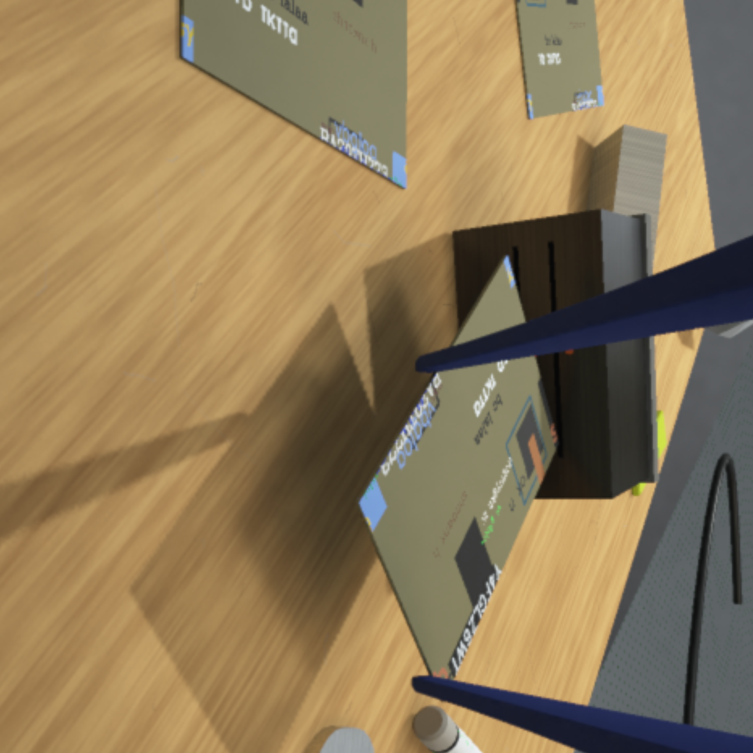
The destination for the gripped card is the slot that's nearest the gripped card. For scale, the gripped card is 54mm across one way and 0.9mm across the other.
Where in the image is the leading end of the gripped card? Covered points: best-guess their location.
(533, 354)

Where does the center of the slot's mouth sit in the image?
(555, 351)

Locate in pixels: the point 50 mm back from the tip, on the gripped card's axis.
(464, 488)

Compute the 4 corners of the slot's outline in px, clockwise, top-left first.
(548, 245), (553, 244), (563, 454), (557, 454)

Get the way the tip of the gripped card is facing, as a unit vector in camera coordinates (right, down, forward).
[0.42, -0.67, 0.61]

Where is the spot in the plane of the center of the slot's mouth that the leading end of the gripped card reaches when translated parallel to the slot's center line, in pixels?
(555, 351)

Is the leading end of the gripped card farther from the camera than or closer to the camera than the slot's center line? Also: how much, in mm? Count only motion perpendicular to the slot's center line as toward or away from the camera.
farther, 0.2 mm

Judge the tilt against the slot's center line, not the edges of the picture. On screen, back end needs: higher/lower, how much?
Higher, 32°

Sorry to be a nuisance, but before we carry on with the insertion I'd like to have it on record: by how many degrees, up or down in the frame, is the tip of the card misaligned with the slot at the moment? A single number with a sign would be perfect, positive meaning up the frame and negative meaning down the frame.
+32°

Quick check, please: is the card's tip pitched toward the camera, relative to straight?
Yes

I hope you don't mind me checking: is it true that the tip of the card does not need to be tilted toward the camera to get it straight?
Yes

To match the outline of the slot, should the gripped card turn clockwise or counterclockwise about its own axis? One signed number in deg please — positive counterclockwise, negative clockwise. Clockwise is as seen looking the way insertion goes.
0
